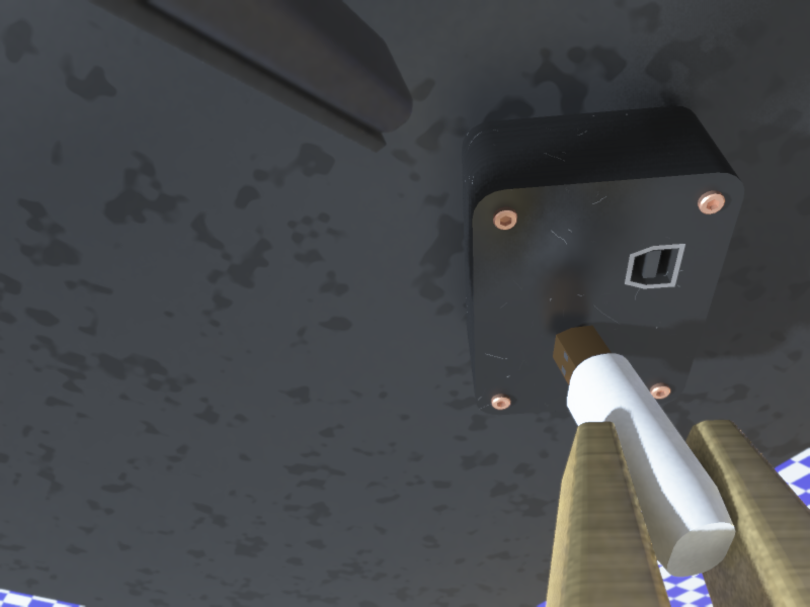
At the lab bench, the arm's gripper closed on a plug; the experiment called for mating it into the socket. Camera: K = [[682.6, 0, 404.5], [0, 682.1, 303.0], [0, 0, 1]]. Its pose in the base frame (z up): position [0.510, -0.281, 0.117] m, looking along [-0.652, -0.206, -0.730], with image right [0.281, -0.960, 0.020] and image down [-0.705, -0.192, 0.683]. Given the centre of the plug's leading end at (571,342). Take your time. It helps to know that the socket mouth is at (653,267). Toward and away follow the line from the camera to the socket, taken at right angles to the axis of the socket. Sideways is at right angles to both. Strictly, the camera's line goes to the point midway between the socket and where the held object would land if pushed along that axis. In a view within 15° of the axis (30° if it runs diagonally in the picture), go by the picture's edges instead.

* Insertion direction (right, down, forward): [-0.02, -0.68, 0.73]
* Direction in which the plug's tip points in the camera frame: [-0.19, -0.57, 0.80]
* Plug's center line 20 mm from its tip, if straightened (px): (594,425)

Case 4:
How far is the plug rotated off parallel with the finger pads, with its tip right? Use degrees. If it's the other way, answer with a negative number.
-10

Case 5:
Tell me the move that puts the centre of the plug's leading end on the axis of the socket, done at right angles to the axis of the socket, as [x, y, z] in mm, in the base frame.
[20.0, -7.3, 0.0]

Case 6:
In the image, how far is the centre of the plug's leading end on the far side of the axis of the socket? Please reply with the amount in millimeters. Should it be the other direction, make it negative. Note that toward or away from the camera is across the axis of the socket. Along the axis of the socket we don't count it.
10.3

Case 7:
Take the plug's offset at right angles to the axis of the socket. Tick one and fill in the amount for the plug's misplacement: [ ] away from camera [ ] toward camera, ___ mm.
Away from camera, 10.3 mm

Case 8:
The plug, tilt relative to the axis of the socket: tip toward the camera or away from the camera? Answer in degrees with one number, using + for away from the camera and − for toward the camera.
3

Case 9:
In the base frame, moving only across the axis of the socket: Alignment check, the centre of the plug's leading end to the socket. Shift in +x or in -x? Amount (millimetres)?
20.0 mm +x

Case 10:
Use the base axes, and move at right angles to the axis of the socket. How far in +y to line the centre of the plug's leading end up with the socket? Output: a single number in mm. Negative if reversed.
-7.3

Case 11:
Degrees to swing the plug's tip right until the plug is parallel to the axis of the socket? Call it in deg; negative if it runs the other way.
12

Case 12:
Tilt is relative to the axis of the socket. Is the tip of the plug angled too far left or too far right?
Too far left

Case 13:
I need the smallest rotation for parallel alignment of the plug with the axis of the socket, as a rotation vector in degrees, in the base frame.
[-7, -10, 0]

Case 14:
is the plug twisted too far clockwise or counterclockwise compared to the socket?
clockwise

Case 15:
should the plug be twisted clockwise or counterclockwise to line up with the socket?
counterclockwise

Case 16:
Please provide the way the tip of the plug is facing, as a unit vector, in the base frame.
[-0.17, 0.12, -0.98]
